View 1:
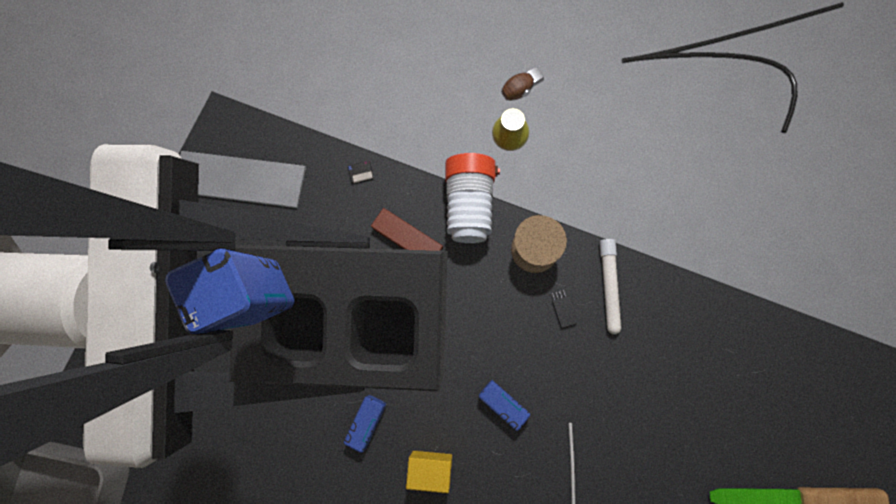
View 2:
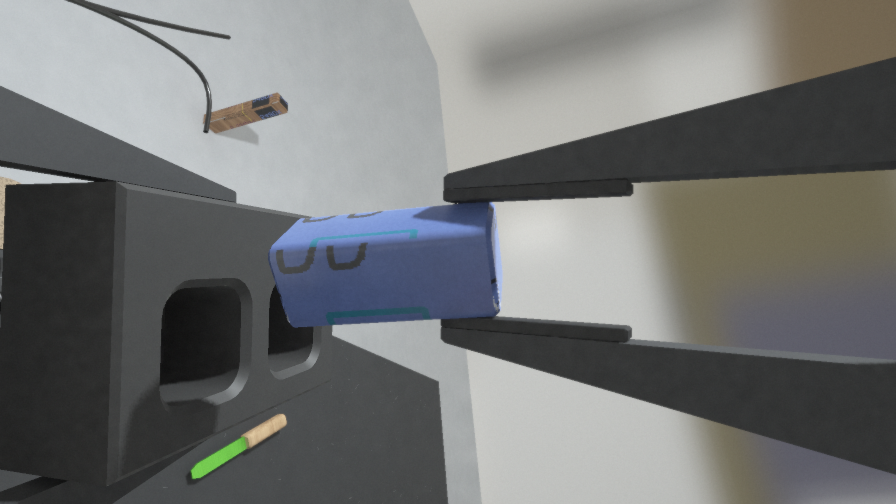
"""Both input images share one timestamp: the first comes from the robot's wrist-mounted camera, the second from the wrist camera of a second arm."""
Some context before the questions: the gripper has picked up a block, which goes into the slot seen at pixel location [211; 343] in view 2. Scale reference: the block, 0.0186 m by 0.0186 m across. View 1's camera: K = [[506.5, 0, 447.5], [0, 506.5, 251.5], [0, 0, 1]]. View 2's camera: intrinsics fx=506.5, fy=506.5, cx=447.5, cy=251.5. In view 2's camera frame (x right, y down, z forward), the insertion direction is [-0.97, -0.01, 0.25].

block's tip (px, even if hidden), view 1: [262, 292]
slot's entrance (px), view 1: [290, 329]
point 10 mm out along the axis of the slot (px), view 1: [280, 334]
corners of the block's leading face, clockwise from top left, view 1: [230, 280], [274, 260], [293, 303], [249, 324]
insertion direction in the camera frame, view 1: [0.06, -0.01, 1.00]
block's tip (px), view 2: [294, 271]
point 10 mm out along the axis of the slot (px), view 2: [250, 345]
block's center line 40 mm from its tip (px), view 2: [481, 257]
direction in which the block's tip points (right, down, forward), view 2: [-0.98, 0.08, 0.17]
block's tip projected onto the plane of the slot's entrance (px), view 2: [207, 269]
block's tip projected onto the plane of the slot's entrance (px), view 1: [285, 287]

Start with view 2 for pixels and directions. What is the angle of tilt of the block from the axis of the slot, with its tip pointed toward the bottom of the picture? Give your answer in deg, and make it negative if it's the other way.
6

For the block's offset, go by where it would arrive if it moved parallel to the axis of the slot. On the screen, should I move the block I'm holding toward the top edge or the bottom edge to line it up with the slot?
bottom

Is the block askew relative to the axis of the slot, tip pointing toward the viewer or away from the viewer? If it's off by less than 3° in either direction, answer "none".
toward

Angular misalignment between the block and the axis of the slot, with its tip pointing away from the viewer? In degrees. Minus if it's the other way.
-4

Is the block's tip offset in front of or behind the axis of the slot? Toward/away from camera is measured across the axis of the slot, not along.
in front

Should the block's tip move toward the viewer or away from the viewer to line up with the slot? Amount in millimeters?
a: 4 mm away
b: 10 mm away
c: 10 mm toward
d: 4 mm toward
a

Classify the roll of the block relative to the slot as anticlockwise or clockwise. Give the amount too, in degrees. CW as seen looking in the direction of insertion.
anticlockwise, 27°

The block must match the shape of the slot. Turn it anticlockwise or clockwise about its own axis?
clockwise

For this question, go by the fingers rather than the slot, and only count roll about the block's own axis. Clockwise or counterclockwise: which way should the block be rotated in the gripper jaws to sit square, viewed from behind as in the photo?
Clockwise

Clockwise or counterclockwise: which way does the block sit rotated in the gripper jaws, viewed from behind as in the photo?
Counterclockwise
